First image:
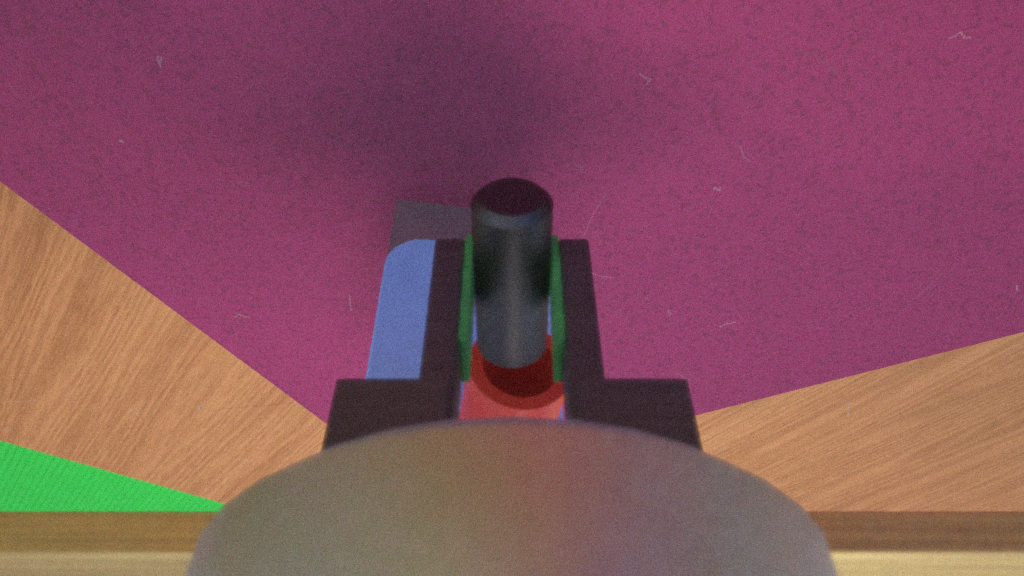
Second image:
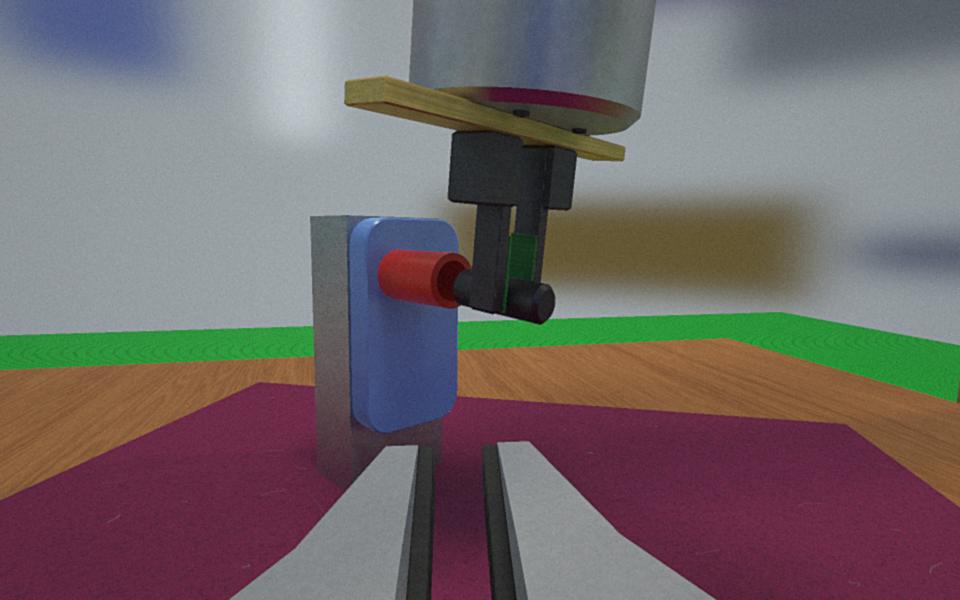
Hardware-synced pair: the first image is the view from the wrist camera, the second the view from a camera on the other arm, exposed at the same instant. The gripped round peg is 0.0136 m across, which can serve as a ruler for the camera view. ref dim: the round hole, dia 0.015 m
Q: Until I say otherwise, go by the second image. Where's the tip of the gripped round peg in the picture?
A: (462, 286)
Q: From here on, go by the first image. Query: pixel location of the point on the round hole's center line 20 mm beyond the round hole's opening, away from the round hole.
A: (537, 299)
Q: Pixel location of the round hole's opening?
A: (520, 365)
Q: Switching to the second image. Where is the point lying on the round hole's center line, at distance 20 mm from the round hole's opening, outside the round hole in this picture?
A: (491, 285)
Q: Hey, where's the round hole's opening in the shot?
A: (452, 280)
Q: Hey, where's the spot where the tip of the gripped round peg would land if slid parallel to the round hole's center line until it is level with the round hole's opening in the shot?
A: (457, 286)
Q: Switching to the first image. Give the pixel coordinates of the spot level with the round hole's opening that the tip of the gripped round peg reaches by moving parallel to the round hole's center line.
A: (509, 355)
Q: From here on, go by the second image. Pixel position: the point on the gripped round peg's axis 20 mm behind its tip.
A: (507, 296)
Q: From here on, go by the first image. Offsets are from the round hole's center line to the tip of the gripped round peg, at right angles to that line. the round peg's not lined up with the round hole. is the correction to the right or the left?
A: to the right
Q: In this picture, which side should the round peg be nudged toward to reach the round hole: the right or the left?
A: It should be nudged toward the right.
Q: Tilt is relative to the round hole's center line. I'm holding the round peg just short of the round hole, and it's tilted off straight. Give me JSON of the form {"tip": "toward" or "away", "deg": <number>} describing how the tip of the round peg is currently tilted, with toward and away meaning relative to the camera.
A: {"tip": "toward", "deg": 4}
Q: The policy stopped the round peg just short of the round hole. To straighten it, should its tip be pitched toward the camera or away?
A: Its tip should be pitched away from the camera.
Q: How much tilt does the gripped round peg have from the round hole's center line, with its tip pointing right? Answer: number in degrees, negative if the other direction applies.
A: 9
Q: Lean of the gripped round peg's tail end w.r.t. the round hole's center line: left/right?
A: Left
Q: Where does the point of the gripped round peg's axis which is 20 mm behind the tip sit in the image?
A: (512, 269)
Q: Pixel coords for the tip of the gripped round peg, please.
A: (512, 346)
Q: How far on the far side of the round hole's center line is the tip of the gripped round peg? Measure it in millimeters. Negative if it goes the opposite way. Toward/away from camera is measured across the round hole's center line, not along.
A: 1.6
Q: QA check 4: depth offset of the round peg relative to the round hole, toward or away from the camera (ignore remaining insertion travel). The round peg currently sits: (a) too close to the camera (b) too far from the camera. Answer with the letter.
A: b
